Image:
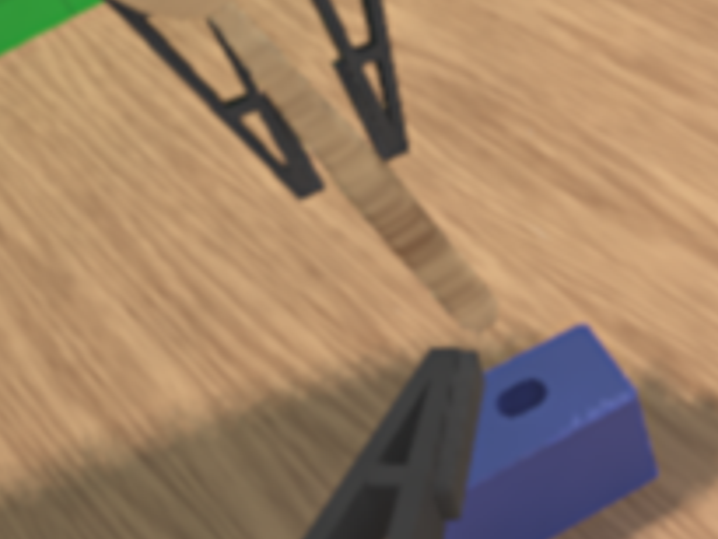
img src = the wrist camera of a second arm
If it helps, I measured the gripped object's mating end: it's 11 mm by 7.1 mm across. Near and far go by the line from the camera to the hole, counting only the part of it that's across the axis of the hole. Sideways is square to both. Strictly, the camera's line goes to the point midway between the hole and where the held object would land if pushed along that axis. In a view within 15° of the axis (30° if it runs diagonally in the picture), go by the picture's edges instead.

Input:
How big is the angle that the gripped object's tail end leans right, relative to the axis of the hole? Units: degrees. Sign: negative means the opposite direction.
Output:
-13
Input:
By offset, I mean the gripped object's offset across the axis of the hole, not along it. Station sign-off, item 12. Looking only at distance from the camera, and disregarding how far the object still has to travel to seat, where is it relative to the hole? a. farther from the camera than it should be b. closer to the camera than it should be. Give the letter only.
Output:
a
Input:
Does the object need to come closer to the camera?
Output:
Yes.
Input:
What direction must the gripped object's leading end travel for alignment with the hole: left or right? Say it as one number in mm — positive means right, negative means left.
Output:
0.7
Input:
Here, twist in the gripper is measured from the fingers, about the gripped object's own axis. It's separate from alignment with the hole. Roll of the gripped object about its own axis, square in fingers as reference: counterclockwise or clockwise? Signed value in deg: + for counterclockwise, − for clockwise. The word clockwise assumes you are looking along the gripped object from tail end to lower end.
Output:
-6
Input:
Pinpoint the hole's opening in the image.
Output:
(521, 397)
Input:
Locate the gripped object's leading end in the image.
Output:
(486, 321)
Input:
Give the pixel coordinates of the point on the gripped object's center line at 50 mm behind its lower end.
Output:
(362, 176)
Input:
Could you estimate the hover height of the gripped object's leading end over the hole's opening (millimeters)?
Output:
22.7 mm
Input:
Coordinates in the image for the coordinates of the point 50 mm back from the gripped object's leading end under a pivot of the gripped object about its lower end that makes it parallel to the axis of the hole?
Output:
(418, 160)
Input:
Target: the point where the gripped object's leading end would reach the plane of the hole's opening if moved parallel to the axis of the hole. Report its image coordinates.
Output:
(510, 378)
